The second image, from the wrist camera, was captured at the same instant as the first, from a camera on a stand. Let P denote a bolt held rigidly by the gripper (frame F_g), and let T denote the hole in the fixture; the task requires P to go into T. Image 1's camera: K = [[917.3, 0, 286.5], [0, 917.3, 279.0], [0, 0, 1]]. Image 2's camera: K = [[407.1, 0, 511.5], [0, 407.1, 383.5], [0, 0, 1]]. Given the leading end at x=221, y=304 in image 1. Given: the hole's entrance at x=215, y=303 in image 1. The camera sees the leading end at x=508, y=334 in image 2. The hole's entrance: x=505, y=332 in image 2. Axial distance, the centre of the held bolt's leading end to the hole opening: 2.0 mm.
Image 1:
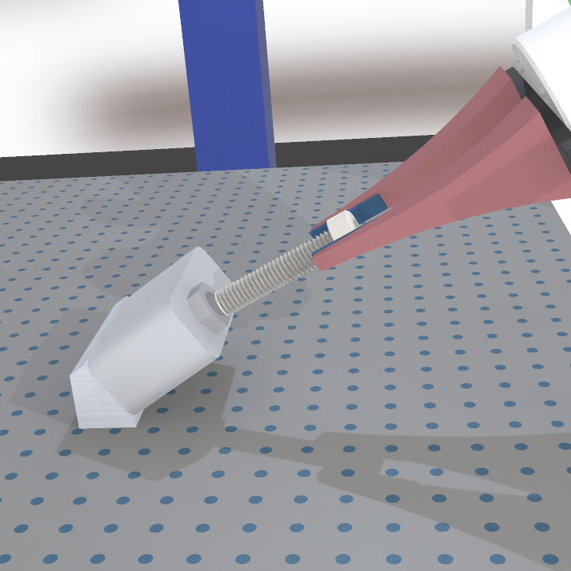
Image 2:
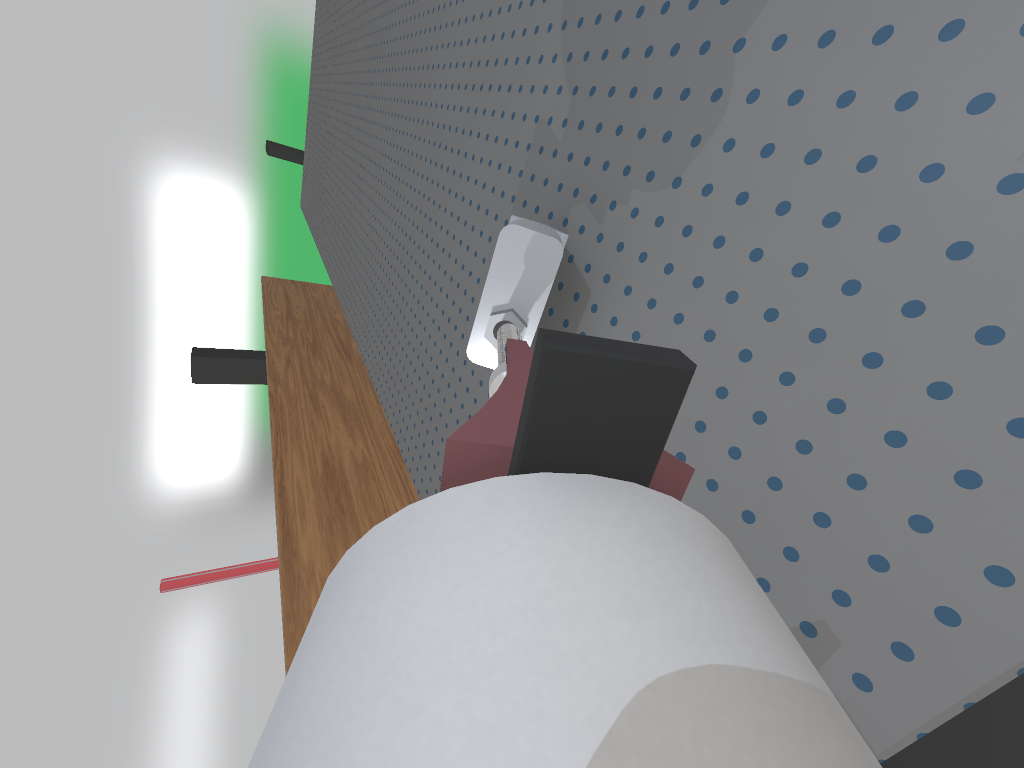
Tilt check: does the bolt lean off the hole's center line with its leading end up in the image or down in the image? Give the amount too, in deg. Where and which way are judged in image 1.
7° up
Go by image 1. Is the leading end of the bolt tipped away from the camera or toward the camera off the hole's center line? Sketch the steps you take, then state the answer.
Leading end at x=221, y=304
30 mm back along its center line: x=282, y=270
If it were straight, that would be at x=277, y=264
The difference has a component of 1.1 px away from the camera
At about 0.7 px/mm, that's 1.1 / 0.7 = 1.6 mm
Its rear end leans asin(1.6 / 30) = 3° that way, so its leading end points toward the camera
Answer: Toward
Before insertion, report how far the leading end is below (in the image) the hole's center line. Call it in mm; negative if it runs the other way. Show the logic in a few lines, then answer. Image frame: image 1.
Leading end at x=221, y=304, hole at x=215, y=303
Gap along the axis ≈ 2.0 mm
Pushed straight in, it lands at x=218, y=306
Its miss has a component of 4.4 px down in the image
Scale that way ≈ 2.38 px/mm
Offset = 4.4 / 2.38 = 1.8 mm
Answer: 1.8
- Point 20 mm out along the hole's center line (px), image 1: x=251, y=277
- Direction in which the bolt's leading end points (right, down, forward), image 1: [-0.85, 0.47, 0.23]
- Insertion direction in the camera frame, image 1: [-0.78, 0.55, 0.29]
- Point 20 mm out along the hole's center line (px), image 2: x=500, y=345
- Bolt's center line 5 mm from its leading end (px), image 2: x=509, y=337
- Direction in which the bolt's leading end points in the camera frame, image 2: [-0.04, -0.43, 0.90]
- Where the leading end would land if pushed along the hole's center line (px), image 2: x=508, y=333
